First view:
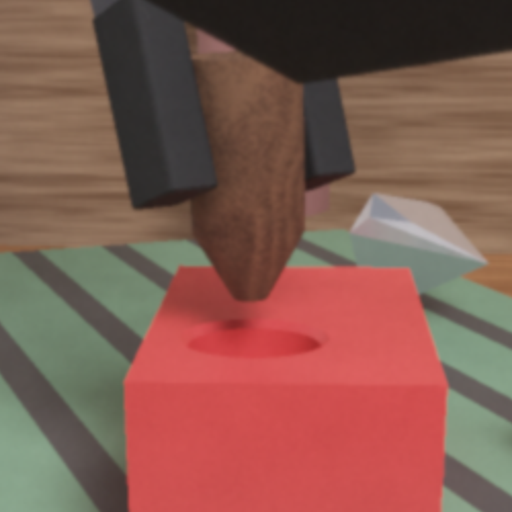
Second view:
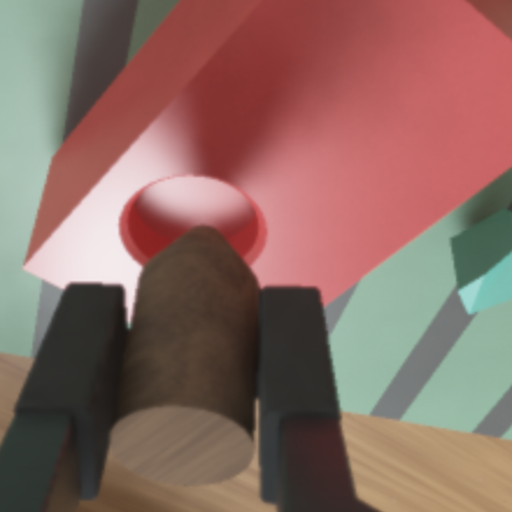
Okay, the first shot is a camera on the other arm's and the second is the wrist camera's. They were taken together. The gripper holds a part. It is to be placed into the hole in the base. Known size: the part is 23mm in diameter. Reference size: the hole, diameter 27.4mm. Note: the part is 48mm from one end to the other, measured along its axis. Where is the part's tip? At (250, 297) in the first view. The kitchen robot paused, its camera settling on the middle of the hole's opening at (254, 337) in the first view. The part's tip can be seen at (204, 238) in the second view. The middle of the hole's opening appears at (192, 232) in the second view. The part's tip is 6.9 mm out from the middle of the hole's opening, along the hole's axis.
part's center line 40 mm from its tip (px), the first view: (244, 97)
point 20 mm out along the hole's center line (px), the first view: (253, 239)
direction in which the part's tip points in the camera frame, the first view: [0.02, 0.93, 0.37]
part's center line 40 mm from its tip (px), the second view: (186, 407)
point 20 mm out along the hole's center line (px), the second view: (187, 305)
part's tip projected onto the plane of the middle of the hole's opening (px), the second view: (205, 214)
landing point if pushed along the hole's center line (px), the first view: (250, 330)
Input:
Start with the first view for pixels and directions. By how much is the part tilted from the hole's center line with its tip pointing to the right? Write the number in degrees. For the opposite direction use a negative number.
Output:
2
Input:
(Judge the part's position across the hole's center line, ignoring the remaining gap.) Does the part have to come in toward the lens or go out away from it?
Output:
in
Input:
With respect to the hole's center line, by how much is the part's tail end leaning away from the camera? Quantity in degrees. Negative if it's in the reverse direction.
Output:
-1
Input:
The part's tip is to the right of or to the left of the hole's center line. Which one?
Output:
left
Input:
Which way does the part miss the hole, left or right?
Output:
left
